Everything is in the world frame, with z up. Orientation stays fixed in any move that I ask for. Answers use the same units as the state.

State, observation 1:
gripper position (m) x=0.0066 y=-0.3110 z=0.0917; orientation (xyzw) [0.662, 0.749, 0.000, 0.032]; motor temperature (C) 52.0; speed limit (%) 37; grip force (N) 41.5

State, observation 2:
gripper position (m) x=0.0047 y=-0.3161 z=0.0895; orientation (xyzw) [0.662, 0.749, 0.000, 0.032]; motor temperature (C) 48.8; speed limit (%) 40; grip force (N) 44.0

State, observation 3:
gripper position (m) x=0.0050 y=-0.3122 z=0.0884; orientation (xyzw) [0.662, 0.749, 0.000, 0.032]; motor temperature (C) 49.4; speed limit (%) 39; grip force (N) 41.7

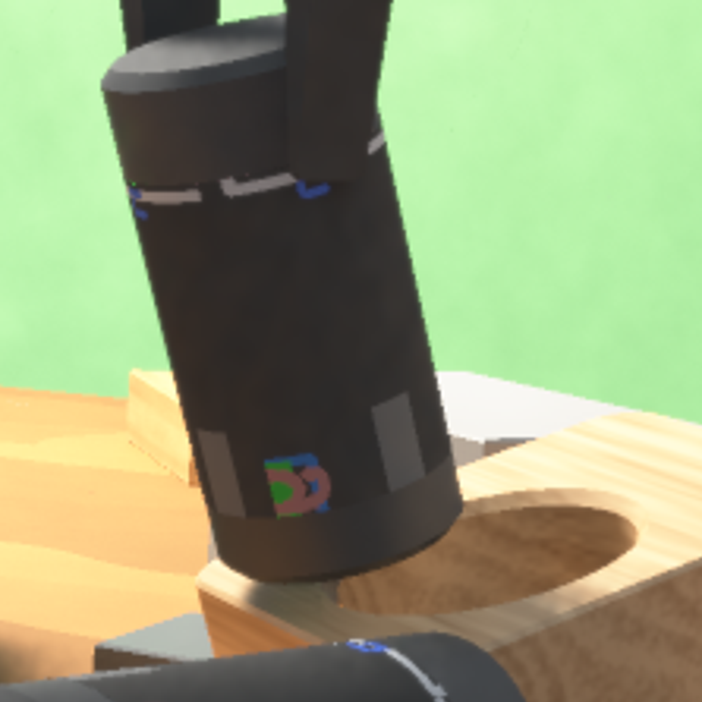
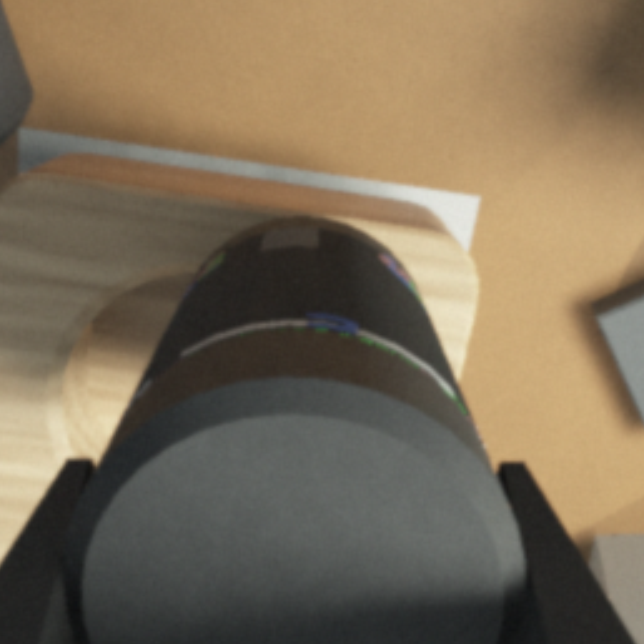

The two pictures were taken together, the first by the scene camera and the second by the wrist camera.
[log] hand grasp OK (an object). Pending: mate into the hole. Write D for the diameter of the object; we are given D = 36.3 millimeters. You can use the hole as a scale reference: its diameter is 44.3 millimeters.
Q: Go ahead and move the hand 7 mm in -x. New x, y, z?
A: x=-0.0020 y=-0.3122 z=0.0884
